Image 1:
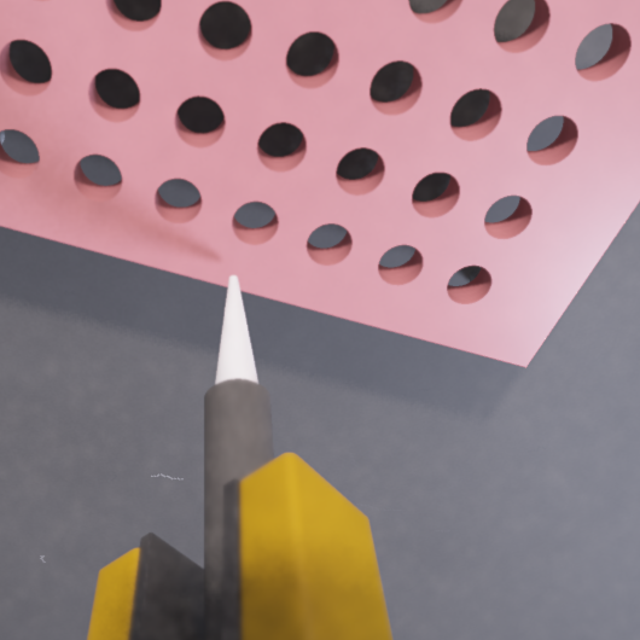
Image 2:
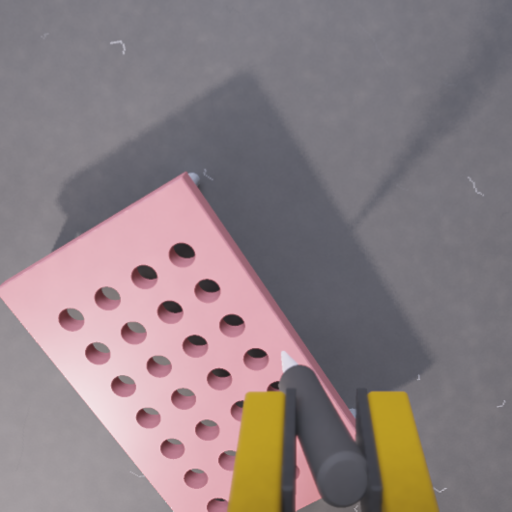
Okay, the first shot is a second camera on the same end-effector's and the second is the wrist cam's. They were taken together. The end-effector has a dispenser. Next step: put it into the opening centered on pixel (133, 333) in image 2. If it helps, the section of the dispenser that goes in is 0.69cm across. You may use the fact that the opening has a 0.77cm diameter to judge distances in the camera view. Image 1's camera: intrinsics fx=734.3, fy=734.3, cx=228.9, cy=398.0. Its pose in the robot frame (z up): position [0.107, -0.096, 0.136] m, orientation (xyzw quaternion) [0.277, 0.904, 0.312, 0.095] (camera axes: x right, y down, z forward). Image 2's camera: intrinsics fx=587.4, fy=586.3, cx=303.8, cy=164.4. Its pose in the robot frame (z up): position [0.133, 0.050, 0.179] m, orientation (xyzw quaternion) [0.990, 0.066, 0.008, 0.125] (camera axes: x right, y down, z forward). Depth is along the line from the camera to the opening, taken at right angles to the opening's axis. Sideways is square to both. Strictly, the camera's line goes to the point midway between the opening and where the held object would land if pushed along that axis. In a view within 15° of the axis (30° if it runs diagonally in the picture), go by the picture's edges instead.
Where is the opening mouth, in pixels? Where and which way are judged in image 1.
(475, 115)
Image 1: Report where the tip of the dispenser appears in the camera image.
(233, 278)
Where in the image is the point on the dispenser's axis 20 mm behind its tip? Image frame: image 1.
(236, 374)
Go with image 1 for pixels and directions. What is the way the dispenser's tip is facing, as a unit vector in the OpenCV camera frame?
[-0.02, -0.83, 0.56]
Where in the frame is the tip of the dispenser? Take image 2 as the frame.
(283, 353)
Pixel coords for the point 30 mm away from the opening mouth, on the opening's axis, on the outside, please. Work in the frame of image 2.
(99, 397)
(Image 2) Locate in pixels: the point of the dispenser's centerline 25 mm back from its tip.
(298, 384)
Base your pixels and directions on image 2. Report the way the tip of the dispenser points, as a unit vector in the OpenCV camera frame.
[-0.19, 0.00, 0.98]
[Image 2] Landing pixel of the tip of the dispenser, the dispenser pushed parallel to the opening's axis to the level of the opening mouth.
(283, 347)
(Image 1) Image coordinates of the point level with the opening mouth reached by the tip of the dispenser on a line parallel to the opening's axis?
(233, 269)
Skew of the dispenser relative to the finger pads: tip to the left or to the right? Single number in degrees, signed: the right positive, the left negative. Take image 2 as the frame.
-11
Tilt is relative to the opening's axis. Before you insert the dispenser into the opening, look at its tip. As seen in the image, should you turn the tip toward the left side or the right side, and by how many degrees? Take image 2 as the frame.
The right side, 6 degrees
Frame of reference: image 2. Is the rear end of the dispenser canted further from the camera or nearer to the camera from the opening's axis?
nearer
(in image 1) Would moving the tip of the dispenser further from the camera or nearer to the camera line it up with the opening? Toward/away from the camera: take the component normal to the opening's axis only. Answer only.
nearer
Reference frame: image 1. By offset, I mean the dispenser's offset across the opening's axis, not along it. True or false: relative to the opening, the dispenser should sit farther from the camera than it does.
False
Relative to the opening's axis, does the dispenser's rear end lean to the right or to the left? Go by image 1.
left
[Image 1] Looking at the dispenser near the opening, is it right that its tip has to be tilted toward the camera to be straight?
No
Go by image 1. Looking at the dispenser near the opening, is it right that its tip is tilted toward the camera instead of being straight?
Yes
